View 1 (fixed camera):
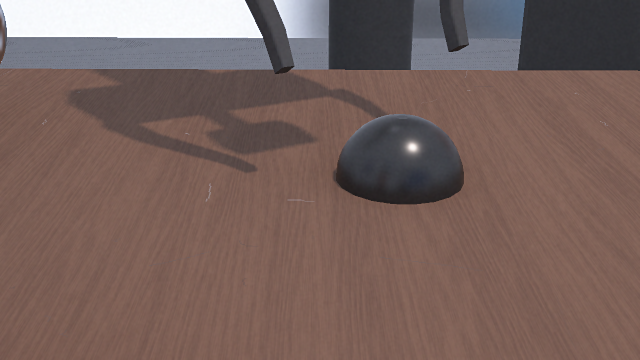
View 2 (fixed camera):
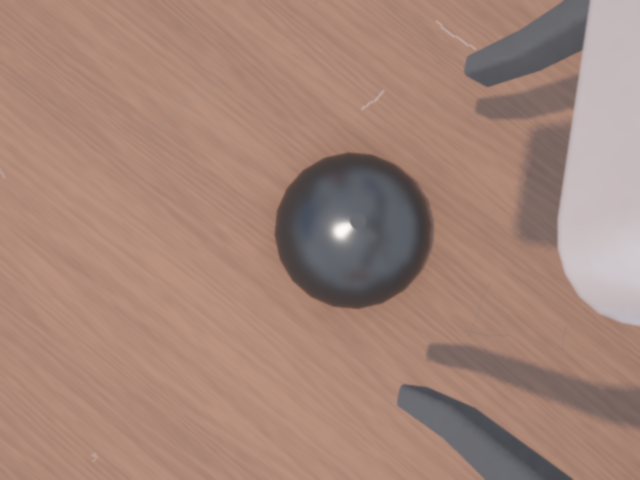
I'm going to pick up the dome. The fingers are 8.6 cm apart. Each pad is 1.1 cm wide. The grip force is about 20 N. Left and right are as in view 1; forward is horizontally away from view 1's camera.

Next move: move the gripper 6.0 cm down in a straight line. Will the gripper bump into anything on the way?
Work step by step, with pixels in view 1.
Path of the gripper's tip: [376, 58] to [372, 179]
Height above the table: 5.0 cm to -0.9 cm
After 4.8 cm, a finger hits the table at [448, 143].
Answer: Yes
